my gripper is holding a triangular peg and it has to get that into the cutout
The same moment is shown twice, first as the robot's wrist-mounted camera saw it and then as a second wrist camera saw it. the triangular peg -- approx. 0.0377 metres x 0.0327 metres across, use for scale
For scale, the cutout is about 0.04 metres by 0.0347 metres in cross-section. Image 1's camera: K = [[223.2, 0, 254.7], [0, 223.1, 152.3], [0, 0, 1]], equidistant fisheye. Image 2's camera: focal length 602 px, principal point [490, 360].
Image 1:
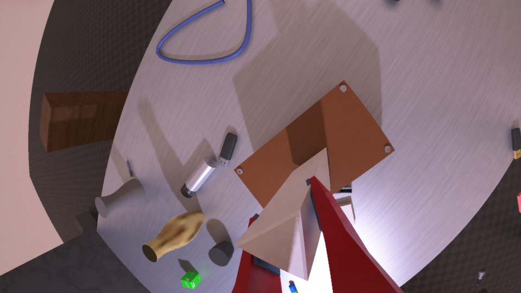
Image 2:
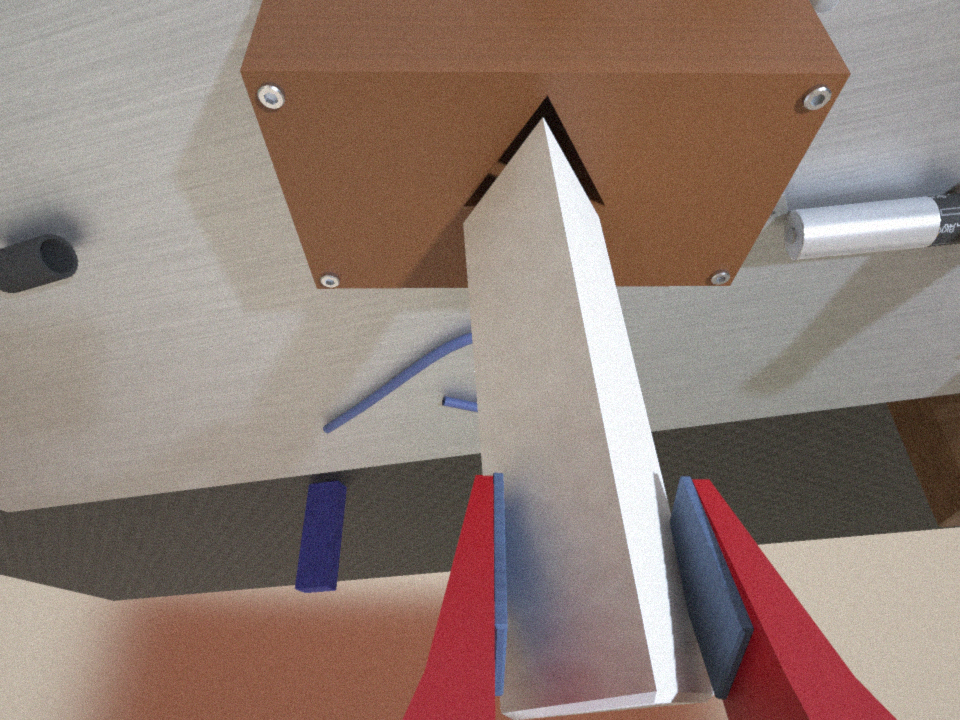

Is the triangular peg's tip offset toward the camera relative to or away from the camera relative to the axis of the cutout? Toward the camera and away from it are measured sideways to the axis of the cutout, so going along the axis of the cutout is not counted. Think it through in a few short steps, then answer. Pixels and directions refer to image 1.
Image 1: leading end at [316, 168], cutout at [316, 169]
Image 2: leading end at [534, 186], cutout at [538, 173]
Let g be the gap along the axis, d the offset away from image 1's camera, and s the offset to the right in image 1
s ≈ -0.1 mm
In image 1 it looks -0.5 mm out along the axis: 0.27 g + 0.96 d = -0.5
In image 2 it looks 3.1 mm out along the axis: 0.66 g - 0.33 d - 0.67 s = 3.1
Solving: g = 3.8 mm, d = -1.6 mm
Answer: Toward
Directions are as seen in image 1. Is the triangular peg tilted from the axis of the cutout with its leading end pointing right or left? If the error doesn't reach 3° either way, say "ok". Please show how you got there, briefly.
Leading end at [316, 168]
50 mm back along its center line: [307, 189]
If it were straight, that would be at [310, 187]
The difference has a component of 2.0 px left
At about 1.45 px/mm, that's 2.0 / 1.45 = 1.4 mm
Its back end leans asin(1.4 / 50) = 2° that way, so its leading end points right
Answer: ok
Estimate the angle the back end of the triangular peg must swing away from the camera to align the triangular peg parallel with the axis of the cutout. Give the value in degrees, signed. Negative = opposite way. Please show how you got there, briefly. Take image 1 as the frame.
Leading end at [316, 168]
50 mm back along its center line: [307, 189]
If it were straight, that would be at [310, 187]
The difference has a component of 3.0 px away from the camera
At about 1.37 px/mm, that's 3.0 / 1.37 = 2.2 mm
Its back end leans asin(2.2 / 50) = 3° that way, so its leading end points toward the camera
Answer: -3
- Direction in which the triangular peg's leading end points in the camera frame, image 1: [0.38, -0.22, 0.90]
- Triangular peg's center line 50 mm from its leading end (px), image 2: [561, 346]
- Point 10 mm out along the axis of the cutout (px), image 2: [541, 200]
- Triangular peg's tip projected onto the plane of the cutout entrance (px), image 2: [533, 176]
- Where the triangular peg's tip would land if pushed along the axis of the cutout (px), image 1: [317, 167]
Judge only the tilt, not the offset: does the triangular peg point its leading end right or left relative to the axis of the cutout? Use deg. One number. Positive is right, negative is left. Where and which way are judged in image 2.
-3
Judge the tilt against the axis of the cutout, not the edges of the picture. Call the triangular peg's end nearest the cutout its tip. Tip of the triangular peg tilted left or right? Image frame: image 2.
Left
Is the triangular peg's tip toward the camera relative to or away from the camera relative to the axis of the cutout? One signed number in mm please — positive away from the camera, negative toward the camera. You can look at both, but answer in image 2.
0.8
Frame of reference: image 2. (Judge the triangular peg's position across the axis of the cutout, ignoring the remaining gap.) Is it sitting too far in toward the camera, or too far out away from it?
Too far out away from it
